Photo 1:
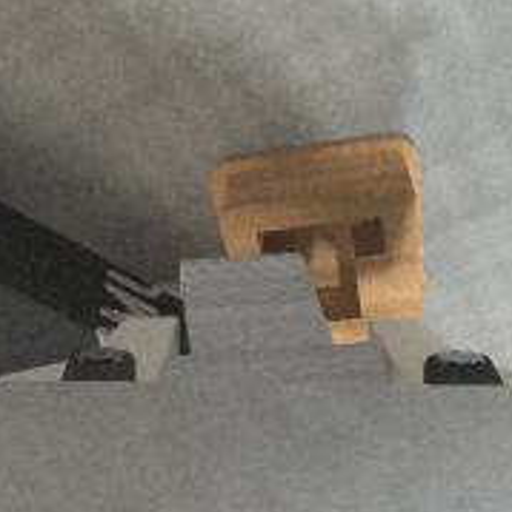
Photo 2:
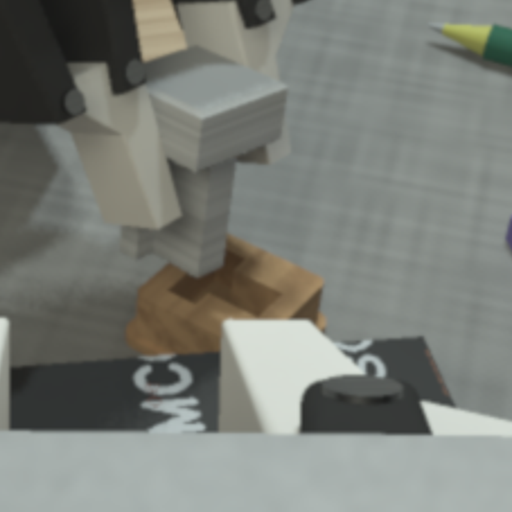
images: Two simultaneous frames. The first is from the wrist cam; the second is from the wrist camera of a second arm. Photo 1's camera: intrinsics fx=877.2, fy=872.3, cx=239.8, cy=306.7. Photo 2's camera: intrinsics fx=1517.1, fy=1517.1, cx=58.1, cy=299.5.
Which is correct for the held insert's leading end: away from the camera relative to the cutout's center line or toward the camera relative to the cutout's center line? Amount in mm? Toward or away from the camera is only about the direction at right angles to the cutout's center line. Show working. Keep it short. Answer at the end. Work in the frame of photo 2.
Photo 2: tip at x=178, y=256, cutout at x=231, y=286
Photo 1: tip at x=240, y=305, cutout at x=326, y=274
Let g be the gap along the axis, d the offset away from photo 2's camera, and s the offset to the right in photo 2
s ≈ -11.7 mm
In photo 2 it looks 4.8 mm out along the axis: 0.77 g + 0.64 d + 0.01 s = 4.8
In photo 1 it looks 3.2 mm out along the axis: 0.59 g - 0.42 d + 0.69 s = 3.2
Solving: g = 13.2 mm, d = -8.2 mm
Final answer: Toward, 8.2 mm
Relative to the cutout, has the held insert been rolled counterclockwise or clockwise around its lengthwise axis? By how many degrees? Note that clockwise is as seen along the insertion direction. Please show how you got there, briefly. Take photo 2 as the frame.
Across its tip, its midline runs from x=150, y=241 to x=207, y=273
Matched to the cutout, that would run from x=146, y=243 to x=211, y=270
So it's rolled about 10° clockwise
Final answer: Clockwise, 10°
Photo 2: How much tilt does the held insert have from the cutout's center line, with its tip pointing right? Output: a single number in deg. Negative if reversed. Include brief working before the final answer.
Tip at x=178, y=256
30 mm back along its center line: x=193, y=125
If it were straight, that would be at x=189, y=137
The difference has a component of 2.7 px right
At about 5.12 px/mm, that's 2.7 / 5.12 = 0.5 mm
Its back end leans asin(0.5 / 30) = 1° that way, so its tip points left
Final answer: -1
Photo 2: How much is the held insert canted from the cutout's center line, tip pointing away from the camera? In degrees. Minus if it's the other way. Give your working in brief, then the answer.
If it were straight, the held insert would be seen about 51° from end-on
It's seen about 60° from end-on
Its back end leans 60 - 51 = 9° away from the camera, so its tip points toward the camera
Final answer: -9
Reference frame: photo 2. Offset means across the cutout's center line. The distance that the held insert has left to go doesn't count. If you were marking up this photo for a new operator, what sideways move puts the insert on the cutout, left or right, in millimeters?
Right, 11.7 mm
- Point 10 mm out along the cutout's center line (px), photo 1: x=330, y=312
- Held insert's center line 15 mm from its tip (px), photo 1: x=253, y=364
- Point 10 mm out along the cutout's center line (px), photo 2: x=235, y=250
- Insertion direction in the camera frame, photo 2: [-0.02, 0.76, 0.65]
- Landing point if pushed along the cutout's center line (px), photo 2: x=174, y=305
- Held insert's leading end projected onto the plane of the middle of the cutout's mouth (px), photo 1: x=241, y=255
